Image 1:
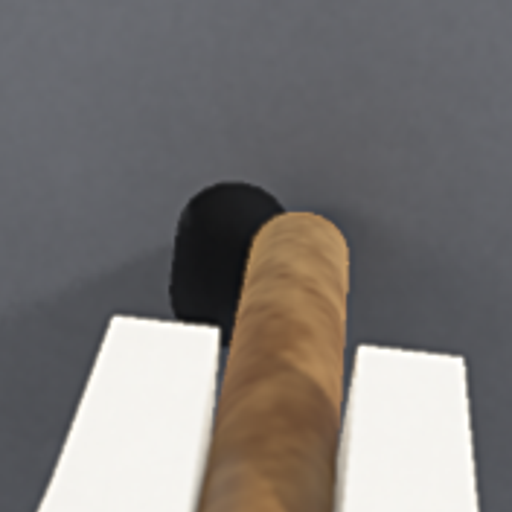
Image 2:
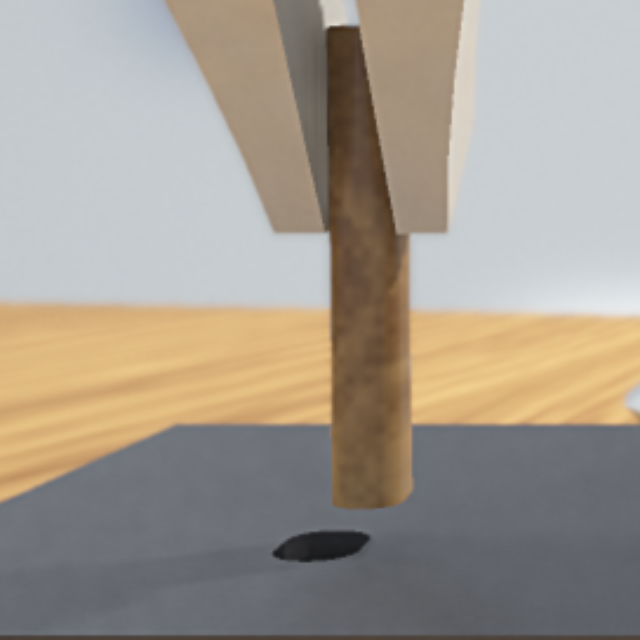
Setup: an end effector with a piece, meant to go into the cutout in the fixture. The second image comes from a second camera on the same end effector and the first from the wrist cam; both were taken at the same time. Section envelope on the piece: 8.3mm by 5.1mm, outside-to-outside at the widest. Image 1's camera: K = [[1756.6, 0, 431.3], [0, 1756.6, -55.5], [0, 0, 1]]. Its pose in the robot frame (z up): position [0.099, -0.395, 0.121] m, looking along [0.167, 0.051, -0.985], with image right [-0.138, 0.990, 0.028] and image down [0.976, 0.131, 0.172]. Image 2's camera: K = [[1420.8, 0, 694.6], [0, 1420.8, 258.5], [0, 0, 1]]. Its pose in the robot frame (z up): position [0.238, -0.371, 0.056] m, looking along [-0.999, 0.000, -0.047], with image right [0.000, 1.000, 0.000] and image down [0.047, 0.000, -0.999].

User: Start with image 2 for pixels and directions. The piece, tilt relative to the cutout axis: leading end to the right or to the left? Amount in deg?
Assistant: 0°

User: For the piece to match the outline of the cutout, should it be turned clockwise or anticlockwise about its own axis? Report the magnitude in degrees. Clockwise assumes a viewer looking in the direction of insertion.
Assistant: 0°

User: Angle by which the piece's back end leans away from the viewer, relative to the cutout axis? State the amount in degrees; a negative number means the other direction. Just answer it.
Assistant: 0

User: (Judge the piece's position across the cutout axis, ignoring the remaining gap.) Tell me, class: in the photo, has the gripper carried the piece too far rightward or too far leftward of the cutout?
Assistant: It has carried it too far rightward.

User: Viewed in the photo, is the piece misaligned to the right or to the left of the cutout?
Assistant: Right

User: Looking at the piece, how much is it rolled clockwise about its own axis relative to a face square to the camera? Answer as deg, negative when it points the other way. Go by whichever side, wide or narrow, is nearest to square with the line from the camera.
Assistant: +13
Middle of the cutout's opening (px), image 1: (230, 265)
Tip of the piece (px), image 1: (295, 287)
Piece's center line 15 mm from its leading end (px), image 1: (279, 412)
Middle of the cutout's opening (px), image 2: (322, 545)
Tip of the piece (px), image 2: (373, 497)
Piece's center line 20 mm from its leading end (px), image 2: (370, 227)
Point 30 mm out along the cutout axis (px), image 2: (317, 139)
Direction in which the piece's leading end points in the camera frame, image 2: [0.00, 1.00, 0.05]
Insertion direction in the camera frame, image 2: [0.00, 1.00, 0.05]
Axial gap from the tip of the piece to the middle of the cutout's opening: 3.5 mm
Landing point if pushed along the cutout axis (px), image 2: (373, 543)
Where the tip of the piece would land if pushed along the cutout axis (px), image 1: (298, 264)
